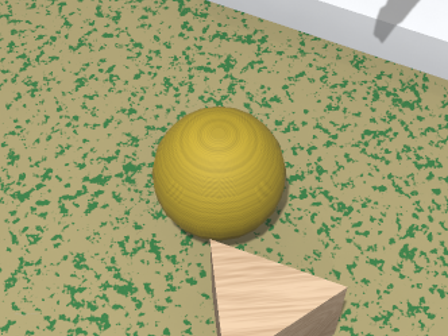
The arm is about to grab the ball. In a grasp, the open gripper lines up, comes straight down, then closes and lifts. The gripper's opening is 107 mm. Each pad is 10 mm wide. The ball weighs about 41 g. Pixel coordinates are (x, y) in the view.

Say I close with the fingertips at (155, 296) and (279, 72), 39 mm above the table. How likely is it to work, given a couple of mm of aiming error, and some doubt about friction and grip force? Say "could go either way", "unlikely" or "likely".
could go either way
